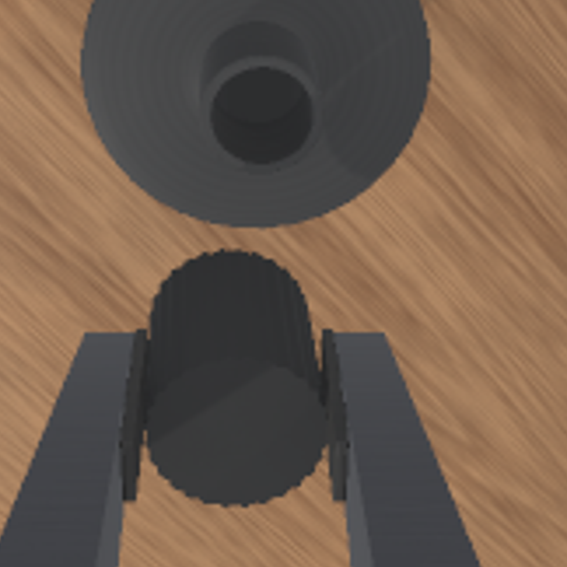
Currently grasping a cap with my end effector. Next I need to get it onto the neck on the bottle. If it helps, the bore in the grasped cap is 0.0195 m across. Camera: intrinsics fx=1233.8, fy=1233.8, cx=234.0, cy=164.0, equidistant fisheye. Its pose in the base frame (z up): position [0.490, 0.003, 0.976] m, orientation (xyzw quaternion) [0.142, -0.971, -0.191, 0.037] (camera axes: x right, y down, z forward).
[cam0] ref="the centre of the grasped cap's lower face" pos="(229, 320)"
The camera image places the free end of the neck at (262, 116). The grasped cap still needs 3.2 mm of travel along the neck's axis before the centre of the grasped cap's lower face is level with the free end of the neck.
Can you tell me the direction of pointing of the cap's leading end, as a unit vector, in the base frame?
[0.02, 0.00, -1.00]
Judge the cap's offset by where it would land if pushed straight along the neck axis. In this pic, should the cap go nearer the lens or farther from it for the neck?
Nearer
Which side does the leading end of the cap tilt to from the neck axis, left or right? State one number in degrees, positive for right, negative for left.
-1
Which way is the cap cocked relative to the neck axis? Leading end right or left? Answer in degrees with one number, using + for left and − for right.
1
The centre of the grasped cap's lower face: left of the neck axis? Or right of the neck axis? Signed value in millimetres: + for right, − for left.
-6.7
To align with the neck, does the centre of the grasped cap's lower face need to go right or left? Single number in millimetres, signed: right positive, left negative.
6.7
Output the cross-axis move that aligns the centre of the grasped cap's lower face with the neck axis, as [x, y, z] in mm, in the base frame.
[4.6, -31.7, 0.0]
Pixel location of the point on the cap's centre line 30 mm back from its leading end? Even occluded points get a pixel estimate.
(236, 434)
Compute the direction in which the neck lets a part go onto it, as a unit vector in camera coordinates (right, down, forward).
[-0.02, -0.38, 0.92]
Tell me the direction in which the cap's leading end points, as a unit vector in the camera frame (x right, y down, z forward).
[-0.04, -0.39, 0.92]
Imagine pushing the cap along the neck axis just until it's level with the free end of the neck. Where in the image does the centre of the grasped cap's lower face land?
(229, 309)
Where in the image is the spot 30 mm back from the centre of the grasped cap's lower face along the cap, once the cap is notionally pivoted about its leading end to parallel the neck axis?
(232, 432)
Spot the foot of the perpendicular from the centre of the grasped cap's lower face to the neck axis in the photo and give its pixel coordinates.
(263, 124)
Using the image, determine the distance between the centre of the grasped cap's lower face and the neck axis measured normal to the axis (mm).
32.1 mm
